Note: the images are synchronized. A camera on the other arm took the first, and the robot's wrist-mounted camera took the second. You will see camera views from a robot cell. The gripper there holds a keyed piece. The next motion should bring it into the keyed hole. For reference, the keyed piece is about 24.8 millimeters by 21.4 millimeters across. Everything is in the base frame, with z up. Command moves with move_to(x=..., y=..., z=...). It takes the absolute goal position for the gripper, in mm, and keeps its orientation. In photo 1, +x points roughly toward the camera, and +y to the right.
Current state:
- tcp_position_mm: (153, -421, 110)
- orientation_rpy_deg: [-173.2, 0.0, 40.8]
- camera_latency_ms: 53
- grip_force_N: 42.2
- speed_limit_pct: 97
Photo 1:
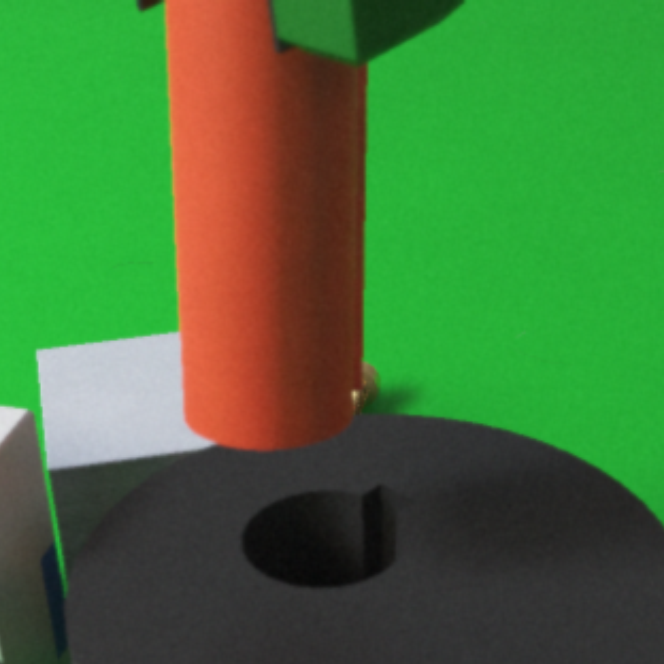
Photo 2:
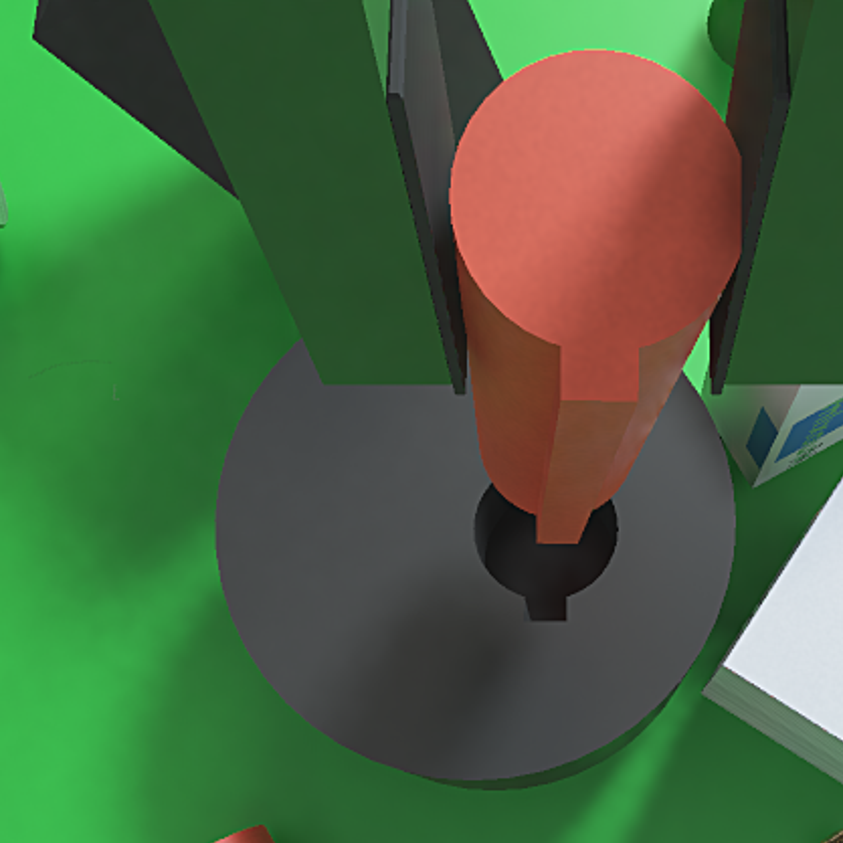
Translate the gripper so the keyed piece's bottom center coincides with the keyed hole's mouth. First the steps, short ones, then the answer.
Now at (153, -421, 110)
Move by (-2, 6, -22)
x: 153 - 2 = 151
y: -421 + 6 = -415
z: 110 - 22 = 88
Final answer: move_to(x=151, y=-415, z=88)

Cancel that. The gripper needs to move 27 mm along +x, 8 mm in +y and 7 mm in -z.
move_to(x=180, y=-413, z=103)
